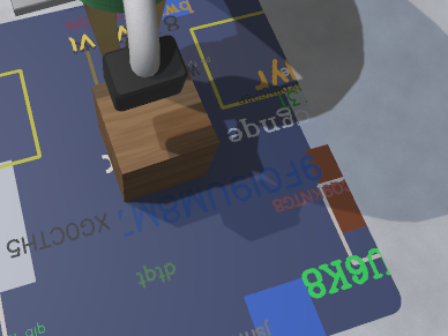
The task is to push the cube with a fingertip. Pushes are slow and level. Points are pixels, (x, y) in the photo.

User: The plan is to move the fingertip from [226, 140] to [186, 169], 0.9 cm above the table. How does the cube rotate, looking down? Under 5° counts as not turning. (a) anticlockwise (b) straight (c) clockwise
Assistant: c
